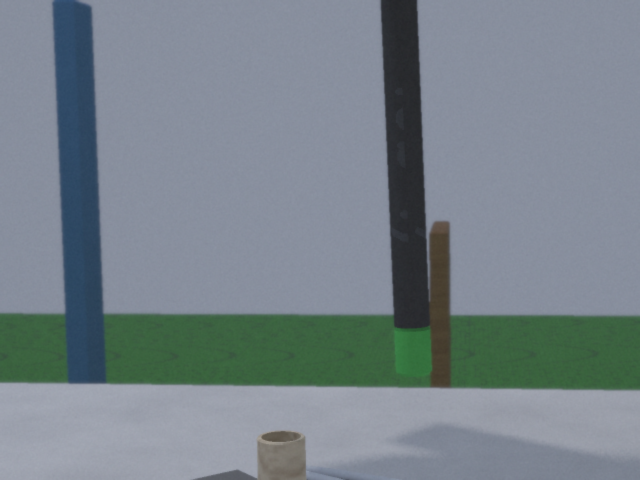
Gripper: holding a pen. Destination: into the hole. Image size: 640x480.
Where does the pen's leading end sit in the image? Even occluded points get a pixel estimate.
(414, 374)
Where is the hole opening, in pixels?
(281, 436)
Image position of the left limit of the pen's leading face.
(399, 374)
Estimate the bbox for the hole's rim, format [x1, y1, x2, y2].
[261, 431, 300, 442]
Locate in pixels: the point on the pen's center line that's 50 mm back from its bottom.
(407, 204)
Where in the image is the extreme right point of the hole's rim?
(300, 436)
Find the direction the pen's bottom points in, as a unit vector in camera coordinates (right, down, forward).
[0.05, 1.00, 0.08]
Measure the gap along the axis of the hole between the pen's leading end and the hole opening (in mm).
16 mm
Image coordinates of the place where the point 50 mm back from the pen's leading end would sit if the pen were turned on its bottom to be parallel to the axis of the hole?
(412, 204)
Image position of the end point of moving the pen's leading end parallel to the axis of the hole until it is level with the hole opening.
(414, 425)
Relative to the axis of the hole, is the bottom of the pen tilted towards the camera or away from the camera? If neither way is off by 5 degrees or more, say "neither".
neither
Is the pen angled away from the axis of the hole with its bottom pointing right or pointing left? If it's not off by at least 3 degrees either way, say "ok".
ok
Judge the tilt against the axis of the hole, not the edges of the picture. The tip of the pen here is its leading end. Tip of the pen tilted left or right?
Right
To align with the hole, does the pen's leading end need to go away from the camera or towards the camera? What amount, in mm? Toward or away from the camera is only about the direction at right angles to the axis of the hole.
towards, 10 mm
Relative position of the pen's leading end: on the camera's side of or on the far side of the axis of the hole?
far side
